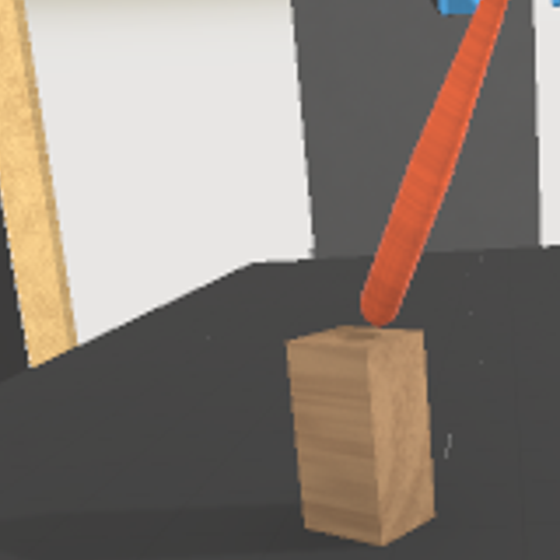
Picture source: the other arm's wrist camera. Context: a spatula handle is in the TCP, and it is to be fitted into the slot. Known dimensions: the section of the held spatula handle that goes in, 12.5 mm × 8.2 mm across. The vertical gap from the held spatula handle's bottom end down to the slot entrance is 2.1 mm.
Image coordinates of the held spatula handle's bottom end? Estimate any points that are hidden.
(373, 319)

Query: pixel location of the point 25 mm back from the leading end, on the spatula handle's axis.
(399, 251)

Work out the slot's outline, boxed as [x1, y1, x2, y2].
[328, 332, 381, 341]

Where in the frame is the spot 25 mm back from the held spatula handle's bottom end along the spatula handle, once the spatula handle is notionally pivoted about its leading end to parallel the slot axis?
(367, 235)

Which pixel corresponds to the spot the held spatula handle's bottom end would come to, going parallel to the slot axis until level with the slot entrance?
(374, 326)

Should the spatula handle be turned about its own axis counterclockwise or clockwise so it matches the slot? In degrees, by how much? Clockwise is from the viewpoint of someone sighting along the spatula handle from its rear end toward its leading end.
Hard to tell from this view: somewhere between 9° clockwise and 31° counterclockwise. I'd look again from closer, or from another side.

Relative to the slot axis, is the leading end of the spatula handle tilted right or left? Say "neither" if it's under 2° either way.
Left

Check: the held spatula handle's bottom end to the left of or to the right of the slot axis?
Right

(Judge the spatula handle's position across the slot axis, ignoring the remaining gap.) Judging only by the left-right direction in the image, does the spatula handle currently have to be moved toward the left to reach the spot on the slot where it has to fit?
Yes

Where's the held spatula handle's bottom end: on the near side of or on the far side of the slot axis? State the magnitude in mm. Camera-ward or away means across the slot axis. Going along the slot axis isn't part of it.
Hard to tell from this view: somewhere between 11.0 mm to the far side and 34.0 mm to the far side. A closer look or another angle would help.

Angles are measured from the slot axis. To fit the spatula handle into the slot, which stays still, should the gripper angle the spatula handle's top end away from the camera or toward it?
Angle the top end 27 degrees away from the camera.

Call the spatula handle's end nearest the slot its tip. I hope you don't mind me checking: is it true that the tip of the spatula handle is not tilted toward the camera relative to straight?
Yes
